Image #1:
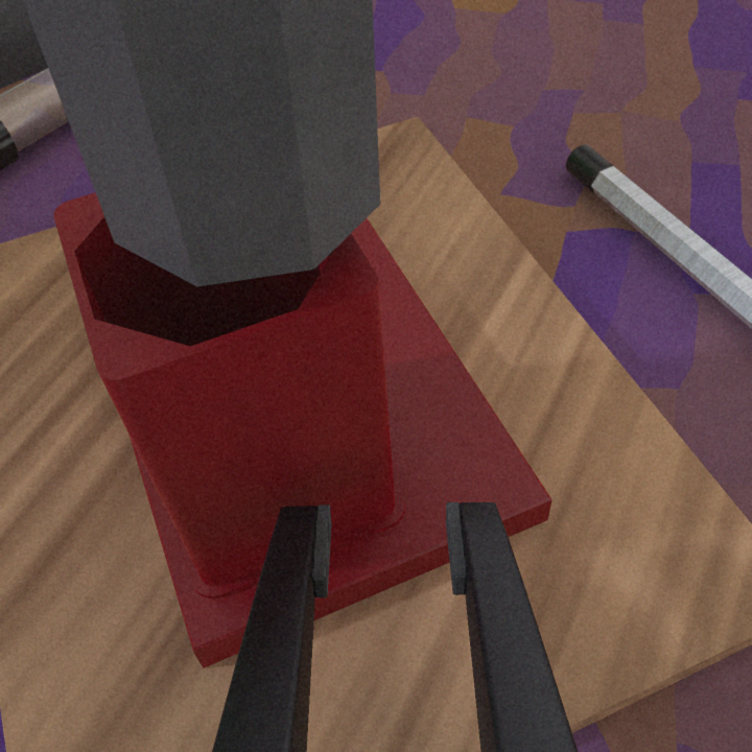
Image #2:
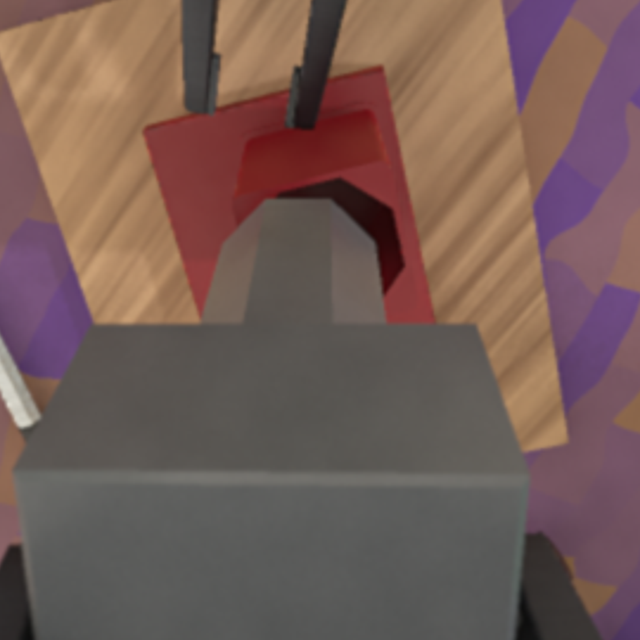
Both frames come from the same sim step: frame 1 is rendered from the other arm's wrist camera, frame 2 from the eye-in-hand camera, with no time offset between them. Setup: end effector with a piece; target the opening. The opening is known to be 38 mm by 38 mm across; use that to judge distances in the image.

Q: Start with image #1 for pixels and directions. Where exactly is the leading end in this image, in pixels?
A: (244, 188)

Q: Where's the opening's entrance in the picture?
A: (207, 244)

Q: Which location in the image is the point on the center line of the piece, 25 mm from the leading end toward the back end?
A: (212, 27)

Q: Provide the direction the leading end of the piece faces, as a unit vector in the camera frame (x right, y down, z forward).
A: [0.04, 0.62, 0.79]

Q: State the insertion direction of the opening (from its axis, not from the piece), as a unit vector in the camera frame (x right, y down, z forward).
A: [0.06, 0.63, 0.78]

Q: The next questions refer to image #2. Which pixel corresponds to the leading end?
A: (298, 272)

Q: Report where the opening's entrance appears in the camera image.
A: (326, 254)

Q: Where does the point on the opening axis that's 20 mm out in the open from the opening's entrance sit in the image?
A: (328, 282)

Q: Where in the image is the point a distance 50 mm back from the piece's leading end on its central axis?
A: (293, 351)

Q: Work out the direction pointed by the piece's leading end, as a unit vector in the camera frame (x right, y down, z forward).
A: [0.06, -0.42, 0.90]

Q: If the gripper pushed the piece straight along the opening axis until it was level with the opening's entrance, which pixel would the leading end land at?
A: (298, 262)

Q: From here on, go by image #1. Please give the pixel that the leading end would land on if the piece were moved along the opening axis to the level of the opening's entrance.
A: (253, 228)

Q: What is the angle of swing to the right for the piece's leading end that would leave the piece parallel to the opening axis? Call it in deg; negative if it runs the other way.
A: +1.0

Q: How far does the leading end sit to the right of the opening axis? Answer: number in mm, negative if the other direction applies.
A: +7.4

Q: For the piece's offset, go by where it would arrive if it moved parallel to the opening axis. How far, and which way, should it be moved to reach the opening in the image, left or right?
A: 7.4 mm left

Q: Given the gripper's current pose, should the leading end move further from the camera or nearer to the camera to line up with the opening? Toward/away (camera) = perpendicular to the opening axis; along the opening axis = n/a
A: Nearer

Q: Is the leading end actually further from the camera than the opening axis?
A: Yes
